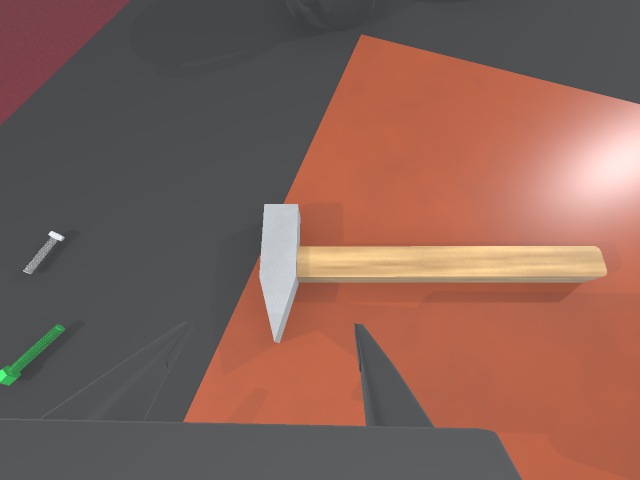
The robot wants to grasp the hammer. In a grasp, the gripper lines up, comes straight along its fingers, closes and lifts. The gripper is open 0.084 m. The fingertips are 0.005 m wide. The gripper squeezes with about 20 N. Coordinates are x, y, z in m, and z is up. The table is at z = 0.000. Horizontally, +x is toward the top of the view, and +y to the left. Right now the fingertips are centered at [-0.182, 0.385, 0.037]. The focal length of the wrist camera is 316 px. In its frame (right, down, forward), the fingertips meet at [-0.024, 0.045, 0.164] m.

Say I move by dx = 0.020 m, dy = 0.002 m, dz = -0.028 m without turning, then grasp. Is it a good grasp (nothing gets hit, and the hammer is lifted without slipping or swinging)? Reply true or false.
true

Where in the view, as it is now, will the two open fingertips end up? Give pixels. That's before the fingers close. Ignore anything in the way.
[212, 295] and [346, 297]
